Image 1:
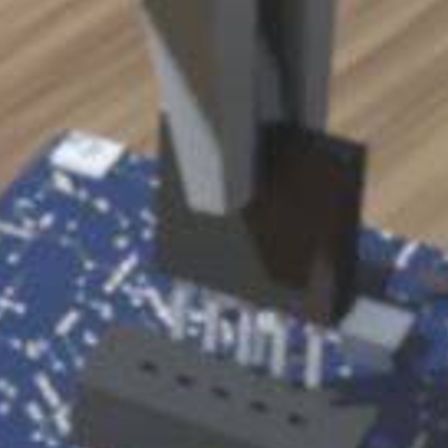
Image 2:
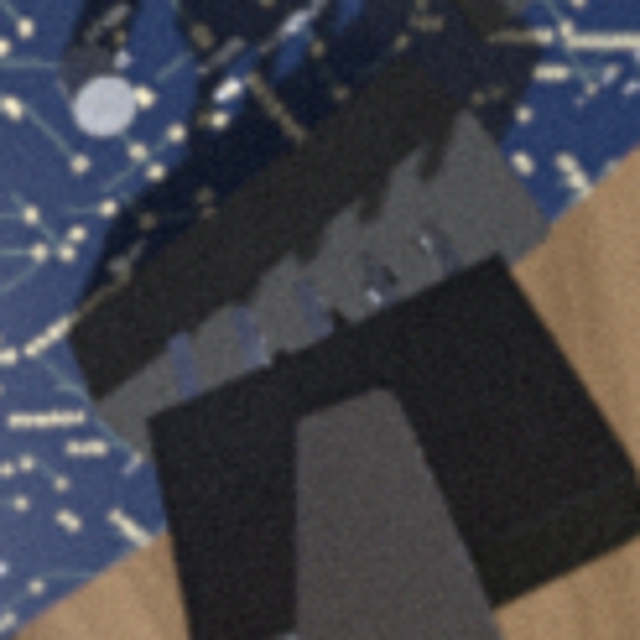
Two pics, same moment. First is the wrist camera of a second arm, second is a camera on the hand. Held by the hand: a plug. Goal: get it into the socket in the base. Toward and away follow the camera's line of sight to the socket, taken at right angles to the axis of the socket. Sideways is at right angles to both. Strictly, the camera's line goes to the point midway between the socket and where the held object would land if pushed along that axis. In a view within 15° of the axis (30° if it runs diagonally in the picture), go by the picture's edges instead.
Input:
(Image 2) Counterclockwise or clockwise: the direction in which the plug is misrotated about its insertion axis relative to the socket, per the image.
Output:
clockwise
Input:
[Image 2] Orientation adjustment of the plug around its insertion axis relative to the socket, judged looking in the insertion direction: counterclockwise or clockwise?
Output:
counterclockwise
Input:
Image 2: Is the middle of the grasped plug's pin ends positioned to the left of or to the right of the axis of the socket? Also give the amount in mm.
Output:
Left, 0.2 mm
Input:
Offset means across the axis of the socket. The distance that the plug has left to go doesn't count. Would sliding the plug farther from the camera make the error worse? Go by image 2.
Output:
No
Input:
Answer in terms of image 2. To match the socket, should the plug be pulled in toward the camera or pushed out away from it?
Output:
Pushed out
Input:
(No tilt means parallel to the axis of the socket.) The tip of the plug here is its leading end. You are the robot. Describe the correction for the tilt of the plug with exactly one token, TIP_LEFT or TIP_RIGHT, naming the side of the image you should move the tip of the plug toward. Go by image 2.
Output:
TIP_LEFT
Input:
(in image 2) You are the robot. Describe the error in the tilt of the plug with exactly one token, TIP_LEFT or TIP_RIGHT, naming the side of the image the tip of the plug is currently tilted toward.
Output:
TIP_RIGHT
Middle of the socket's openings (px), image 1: (224,392)
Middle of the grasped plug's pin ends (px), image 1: (245,359)
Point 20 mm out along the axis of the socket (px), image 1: (246,266)
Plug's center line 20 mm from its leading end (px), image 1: (255,223)
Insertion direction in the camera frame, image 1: [-0.03, 0.85, 0.52]
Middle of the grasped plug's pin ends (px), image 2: (304,286)
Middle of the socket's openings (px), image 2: (333,323)
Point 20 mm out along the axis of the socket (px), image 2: (441,479)
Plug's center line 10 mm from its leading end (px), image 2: (336,364)
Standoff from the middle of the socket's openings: 1.6 mm
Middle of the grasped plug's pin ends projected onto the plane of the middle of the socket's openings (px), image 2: (297,275)
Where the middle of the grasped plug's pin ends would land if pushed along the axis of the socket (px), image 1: (243,369)
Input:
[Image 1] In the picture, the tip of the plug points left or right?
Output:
right
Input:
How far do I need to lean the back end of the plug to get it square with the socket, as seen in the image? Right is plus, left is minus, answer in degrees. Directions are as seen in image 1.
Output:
5.3°
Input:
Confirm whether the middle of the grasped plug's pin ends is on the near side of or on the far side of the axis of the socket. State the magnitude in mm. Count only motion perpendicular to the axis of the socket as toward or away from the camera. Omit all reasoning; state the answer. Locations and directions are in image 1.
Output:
Far side, 5.8 mm
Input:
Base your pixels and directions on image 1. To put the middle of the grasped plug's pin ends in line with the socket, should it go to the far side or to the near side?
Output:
Near side
